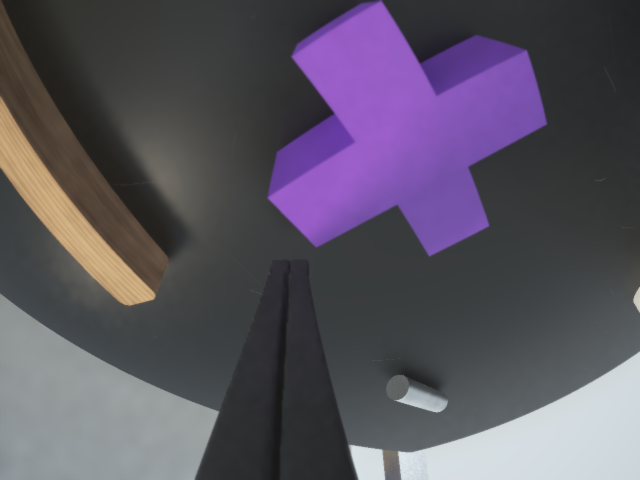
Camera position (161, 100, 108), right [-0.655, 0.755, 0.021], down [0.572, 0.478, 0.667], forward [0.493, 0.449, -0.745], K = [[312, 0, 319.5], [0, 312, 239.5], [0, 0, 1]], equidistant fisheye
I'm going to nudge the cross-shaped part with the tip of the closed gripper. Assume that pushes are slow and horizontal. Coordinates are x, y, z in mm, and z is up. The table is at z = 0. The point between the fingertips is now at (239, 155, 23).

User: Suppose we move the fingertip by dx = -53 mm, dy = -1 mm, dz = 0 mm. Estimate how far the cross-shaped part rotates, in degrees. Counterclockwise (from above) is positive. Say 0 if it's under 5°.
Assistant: 0

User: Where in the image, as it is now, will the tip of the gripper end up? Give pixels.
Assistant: (389, 188)
